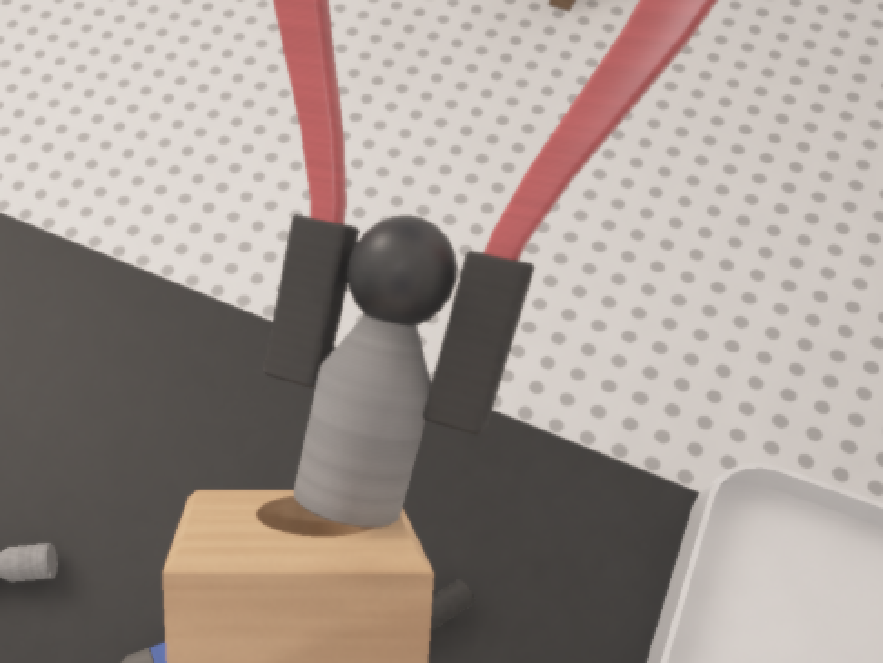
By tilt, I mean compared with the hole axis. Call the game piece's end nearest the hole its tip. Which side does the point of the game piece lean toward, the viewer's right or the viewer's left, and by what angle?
The viewer's left, 11°
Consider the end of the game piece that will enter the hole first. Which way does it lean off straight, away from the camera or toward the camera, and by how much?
Away from the camera, 2°
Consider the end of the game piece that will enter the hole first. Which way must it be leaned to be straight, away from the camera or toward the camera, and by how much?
Toward the camera, 2°
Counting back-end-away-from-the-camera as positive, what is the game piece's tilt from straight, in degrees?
-2 degrees
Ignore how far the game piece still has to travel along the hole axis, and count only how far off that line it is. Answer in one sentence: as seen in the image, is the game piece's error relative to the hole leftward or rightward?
Its error is rightward.
